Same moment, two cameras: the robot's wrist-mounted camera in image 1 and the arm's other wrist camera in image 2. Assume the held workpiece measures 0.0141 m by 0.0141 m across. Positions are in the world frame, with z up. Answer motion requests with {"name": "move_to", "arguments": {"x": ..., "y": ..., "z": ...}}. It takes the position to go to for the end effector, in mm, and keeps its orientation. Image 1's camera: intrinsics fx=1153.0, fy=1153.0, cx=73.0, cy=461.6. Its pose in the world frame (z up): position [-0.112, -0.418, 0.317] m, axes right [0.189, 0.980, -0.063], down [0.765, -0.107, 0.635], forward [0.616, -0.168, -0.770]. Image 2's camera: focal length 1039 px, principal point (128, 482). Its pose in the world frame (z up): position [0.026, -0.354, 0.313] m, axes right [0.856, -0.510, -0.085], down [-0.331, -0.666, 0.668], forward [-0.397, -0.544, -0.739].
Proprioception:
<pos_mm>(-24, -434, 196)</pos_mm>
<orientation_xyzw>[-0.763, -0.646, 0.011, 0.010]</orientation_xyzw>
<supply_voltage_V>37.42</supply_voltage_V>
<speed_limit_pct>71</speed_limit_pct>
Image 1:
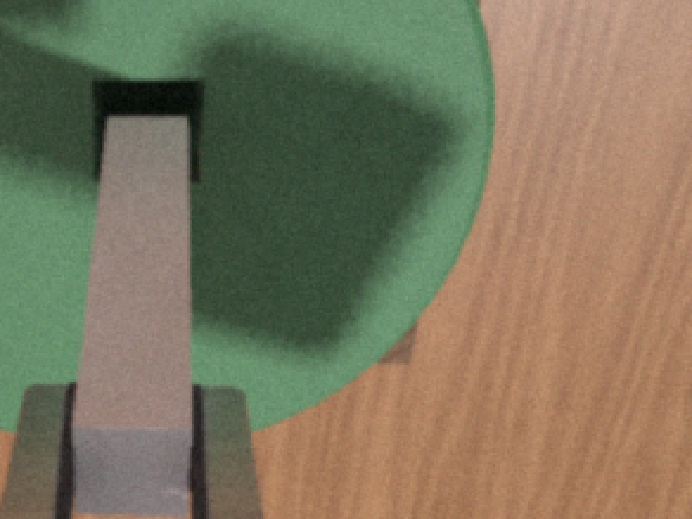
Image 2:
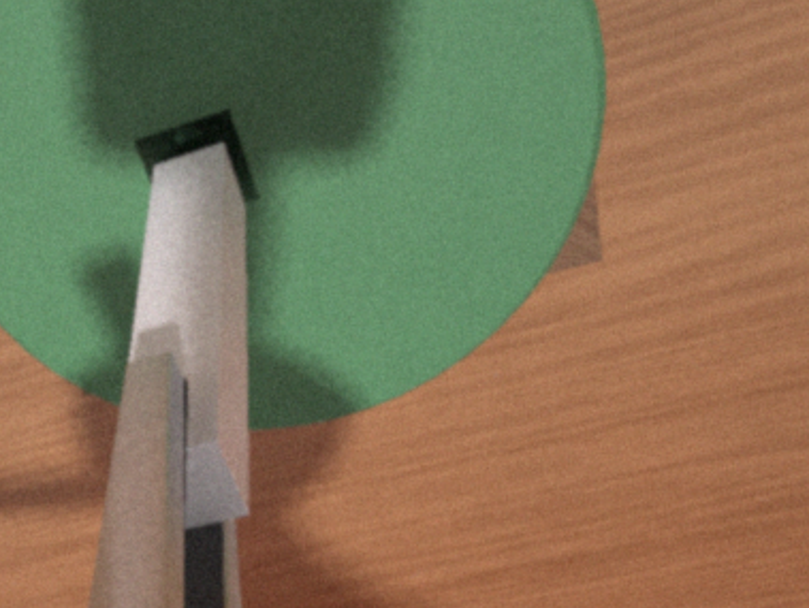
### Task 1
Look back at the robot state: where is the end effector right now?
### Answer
(-24, -434, 196)
